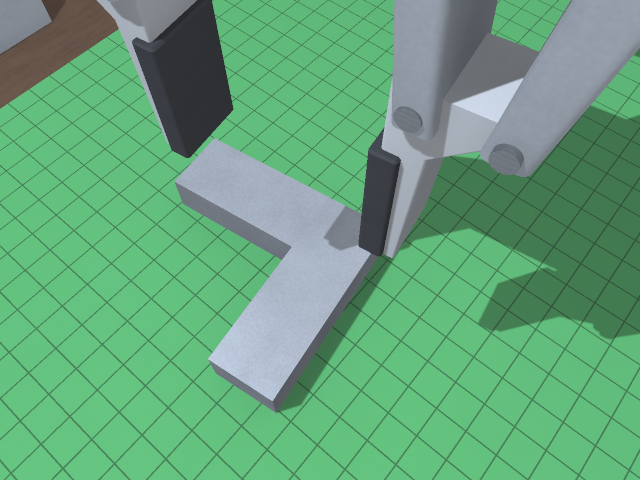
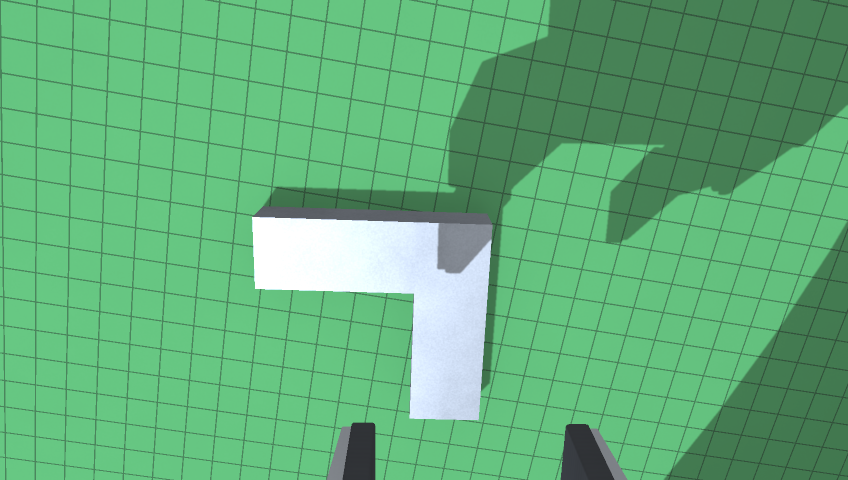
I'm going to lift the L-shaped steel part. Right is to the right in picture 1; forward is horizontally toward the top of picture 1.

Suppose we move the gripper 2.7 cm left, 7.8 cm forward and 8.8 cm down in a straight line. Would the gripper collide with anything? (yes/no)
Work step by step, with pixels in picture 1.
Path of the gripper's tip: [291, 172] to [245, 151]
Height above the table: 8.9 cm to 0.0 cm
After 10.0 cm, a finger hits the L-shaped steel part at [307, 186].
Answer: yes
